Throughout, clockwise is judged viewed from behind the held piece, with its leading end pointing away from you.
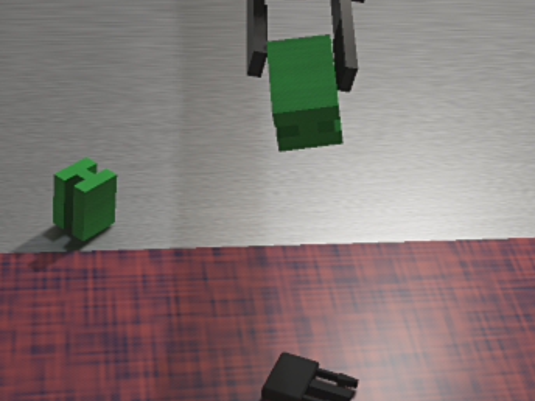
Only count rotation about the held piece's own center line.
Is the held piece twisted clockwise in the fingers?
Yes
